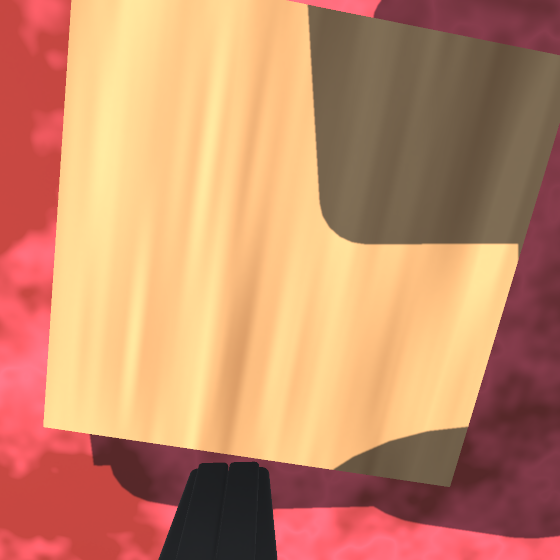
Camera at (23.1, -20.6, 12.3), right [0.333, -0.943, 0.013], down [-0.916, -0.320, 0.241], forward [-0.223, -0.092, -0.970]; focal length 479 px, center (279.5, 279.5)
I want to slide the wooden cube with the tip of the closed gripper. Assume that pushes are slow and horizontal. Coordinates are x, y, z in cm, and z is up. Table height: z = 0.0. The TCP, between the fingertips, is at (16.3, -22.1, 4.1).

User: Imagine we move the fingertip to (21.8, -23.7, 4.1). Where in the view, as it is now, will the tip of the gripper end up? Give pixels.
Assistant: (414, 293)

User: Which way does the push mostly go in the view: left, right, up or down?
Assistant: up

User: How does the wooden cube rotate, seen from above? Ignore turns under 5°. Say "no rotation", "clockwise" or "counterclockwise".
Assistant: counterclockwise

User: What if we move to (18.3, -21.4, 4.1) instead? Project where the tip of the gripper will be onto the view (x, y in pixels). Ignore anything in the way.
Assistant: (231, 421)
